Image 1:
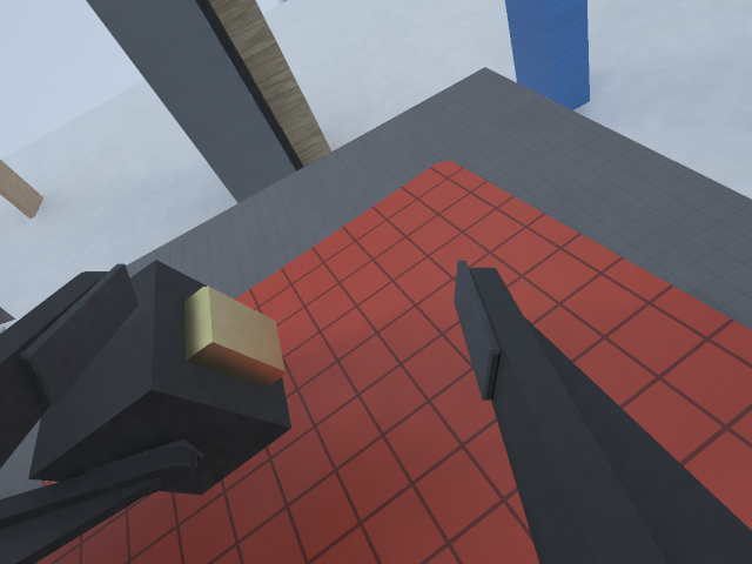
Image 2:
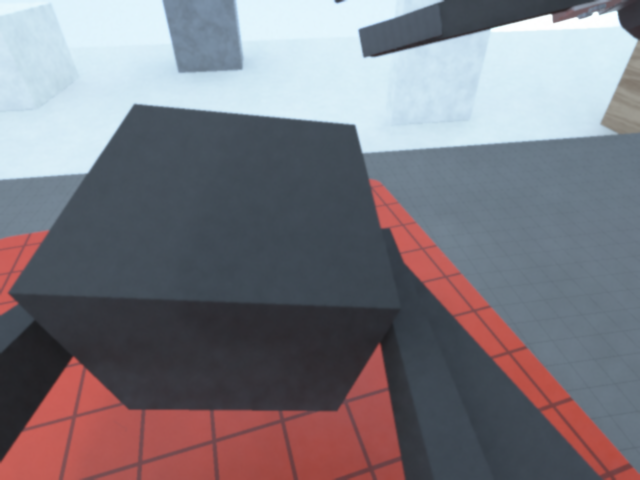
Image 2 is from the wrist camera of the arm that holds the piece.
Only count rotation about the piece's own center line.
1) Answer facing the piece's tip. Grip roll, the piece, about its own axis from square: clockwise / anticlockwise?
Anticlockwise
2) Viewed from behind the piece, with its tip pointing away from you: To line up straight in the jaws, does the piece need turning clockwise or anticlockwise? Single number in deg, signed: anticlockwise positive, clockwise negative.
7
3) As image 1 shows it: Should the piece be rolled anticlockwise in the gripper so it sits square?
No
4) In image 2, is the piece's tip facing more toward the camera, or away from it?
Away
